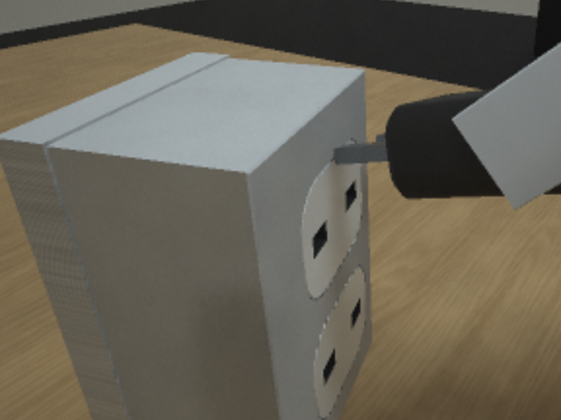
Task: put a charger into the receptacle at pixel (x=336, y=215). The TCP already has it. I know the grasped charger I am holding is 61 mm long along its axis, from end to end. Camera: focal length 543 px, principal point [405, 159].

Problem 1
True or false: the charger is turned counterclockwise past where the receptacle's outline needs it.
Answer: False
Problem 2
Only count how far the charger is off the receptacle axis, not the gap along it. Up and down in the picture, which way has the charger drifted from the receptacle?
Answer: Up
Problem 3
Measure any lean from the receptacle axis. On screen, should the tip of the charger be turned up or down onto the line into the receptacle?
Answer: up
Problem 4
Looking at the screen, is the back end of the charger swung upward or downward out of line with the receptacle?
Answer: upward
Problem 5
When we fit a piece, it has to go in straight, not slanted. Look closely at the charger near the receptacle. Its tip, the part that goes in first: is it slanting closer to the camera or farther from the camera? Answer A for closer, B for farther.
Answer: B
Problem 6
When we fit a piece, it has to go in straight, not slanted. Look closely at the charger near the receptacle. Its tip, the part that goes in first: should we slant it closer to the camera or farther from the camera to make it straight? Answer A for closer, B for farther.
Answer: A
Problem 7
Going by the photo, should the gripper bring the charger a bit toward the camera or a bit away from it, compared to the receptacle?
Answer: A bit toward the camera, 3.9 mm.
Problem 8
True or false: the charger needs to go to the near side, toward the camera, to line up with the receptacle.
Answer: True
